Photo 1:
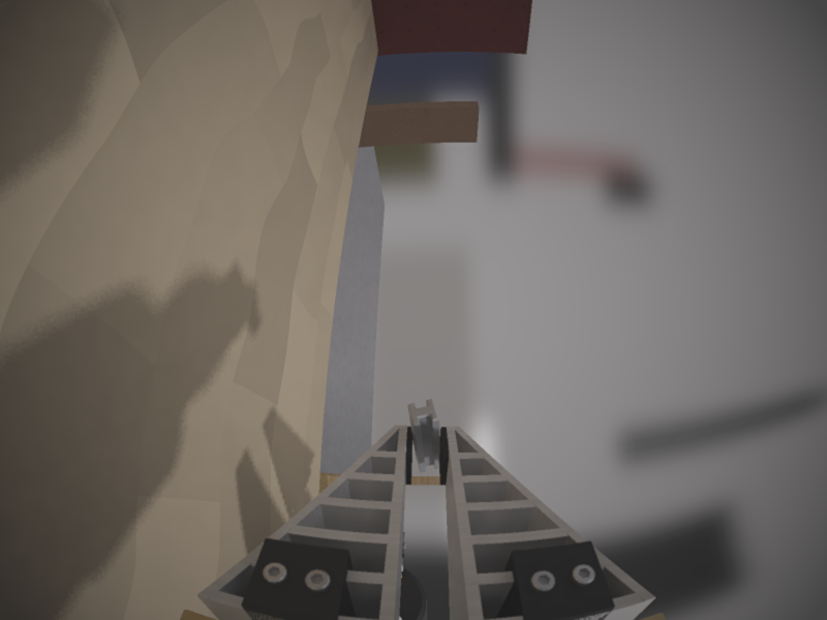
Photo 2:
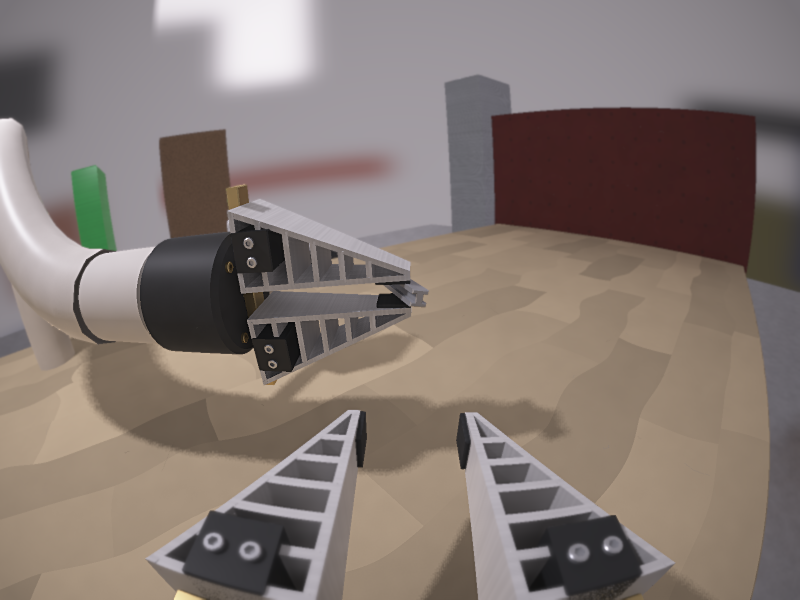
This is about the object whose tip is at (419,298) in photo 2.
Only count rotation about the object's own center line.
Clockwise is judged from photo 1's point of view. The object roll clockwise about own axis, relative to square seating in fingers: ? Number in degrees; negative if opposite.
-15

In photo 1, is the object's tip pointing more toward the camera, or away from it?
away

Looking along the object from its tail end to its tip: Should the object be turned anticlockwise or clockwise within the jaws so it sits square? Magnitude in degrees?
15 degrees clockwise

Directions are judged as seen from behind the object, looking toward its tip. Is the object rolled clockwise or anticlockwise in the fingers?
anticlockwise
